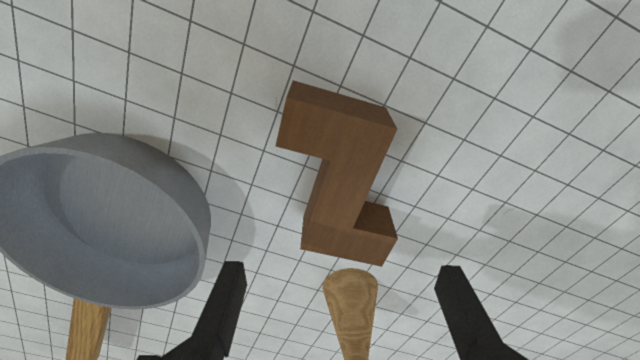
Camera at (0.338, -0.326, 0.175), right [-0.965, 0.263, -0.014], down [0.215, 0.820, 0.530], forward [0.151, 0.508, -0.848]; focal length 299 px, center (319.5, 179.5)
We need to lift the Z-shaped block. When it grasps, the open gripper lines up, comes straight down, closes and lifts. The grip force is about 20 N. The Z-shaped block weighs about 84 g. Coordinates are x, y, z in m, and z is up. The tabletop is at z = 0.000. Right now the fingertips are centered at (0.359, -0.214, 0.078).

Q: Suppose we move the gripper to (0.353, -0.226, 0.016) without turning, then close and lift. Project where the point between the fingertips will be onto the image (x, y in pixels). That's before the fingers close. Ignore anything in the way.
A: (341, 182)

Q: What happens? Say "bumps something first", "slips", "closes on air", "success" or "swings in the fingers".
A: success
